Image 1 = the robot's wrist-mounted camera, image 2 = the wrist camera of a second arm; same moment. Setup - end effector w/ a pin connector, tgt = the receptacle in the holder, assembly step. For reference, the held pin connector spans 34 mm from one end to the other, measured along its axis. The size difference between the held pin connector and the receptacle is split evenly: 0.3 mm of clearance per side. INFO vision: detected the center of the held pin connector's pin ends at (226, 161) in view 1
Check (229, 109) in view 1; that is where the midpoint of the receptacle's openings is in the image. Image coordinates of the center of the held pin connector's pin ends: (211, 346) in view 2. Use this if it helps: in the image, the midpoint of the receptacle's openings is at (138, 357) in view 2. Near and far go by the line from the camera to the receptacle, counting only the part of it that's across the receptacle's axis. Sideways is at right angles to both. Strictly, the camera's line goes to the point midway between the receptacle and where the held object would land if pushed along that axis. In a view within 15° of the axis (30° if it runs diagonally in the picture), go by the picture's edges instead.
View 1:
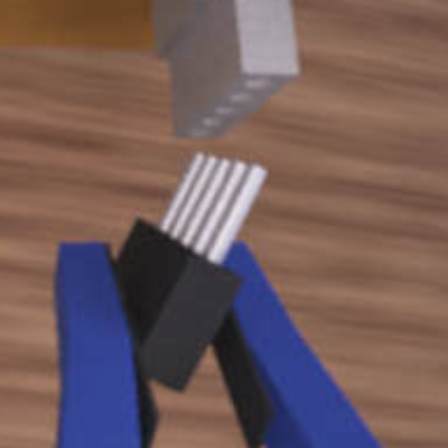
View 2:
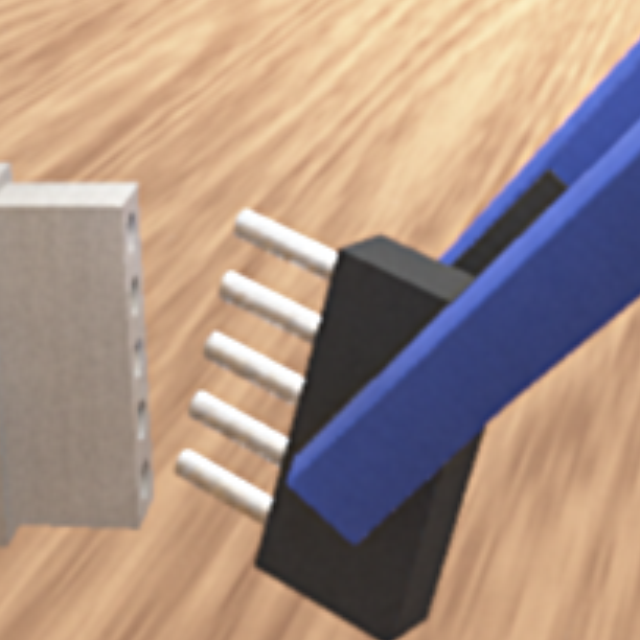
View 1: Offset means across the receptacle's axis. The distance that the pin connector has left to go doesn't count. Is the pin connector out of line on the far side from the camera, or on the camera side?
On the camera side, 3.1 mm.
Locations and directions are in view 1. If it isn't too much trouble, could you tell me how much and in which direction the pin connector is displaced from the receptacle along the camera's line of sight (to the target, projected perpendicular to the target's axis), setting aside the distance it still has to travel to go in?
3.1 mm toward the camera
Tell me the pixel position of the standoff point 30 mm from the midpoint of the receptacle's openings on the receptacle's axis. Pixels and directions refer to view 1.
(239, 288)
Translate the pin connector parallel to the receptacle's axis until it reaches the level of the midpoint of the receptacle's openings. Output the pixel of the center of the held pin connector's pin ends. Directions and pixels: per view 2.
(133, 344)
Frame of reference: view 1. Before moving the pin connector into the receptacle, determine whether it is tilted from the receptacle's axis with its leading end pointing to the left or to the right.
right
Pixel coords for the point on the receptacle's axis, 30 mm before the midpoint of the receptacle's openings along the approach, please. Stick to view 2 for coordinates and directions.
(386, 363)
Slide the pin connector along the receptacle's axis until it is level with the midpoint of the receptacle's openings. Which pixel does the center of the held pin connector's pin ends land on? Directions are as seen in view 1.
(222, 105)
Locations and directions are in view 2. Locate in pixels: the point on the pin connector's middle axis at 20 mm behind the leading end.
(348, 419)
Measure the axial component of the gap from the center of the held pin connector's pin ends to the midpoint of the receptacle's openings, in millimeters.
9.4
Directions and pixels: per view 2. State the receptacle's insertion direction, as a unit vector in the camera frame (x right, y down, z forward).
[-0.99, 0.00, 0.17]
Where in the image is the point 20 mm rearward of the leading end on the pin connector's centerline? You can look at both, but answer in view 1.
(171, 269)
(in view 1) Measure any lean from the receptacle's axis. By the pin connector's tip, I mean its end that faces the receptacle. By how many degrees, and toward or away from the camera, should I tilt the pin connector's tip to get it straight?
6 degrees, away from the camera.
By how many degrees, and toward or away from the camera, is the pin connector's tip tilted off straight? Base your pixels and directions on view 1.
6 degrees, toward the camera.
